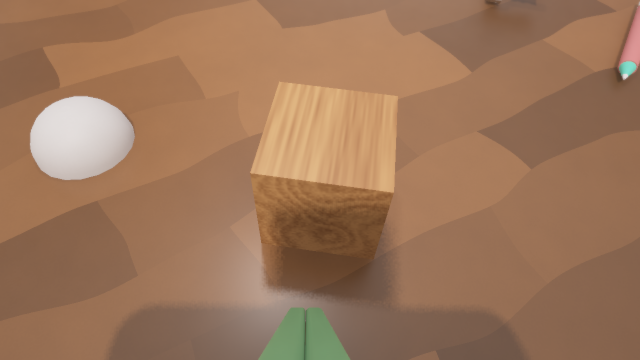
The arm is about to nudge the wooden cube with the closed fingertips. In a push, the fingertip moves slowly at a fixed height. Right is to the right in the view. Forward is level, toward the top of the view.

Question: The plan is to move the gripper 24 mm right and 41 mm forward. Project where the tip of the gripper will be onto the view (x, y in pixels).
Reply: (359, 227)

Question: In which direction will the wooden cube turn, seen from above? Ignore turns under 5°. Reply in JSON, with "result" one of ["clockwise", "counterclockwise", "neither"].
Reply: {"result": "counterclockwise"}

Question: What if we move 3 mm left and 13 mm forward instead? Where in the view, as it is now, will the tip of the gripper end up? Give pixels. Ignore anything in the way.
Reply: (299, 284)

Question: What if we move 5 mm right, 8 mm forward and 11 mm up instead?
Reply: (318, 286)

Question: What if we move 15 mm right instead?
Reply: (342, 317)
